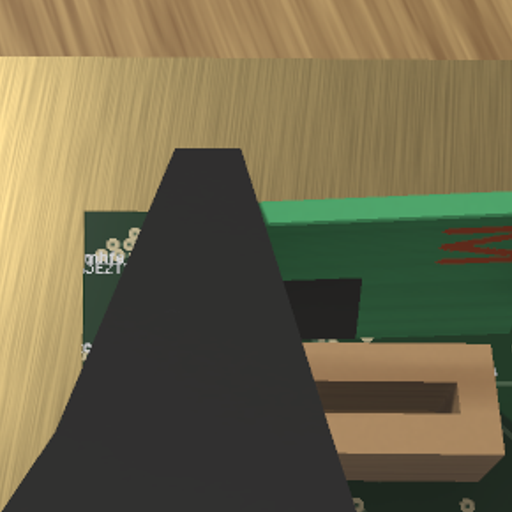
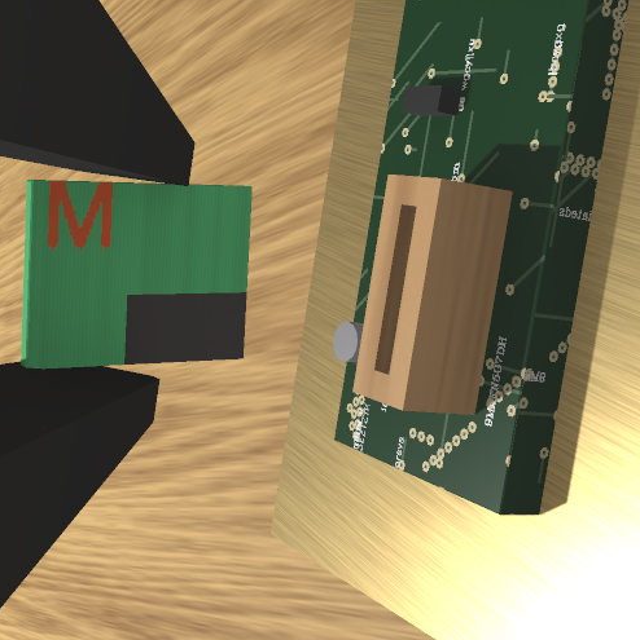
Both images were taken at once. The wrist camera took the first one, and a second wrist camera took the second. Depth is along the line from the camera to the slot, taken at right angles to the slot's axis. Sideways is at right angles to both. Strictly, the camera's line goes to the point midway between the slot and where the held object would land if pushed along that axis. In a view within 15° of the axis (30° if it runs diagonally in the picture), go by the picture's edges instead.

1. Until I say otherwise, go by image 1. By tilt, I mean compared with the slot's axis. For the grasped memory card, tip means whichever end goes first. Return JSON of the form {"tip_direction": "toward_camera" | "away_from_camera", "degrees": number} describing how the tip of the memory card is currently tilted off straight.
{"tip_direction": "away_from_camera", "degrees": 4}

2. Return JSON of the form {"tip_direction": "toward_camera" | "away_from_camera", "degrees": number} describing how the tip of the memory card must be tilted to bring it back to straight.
{"tip_direction": "toward_camera", "degrees": 4}

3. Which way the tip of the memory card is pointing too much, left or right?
It points too much to the right.

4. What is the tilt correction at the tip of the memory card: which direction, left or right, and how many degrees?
Left, 5°

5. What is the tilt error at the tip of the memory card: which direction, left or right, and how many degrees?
Right, 5°
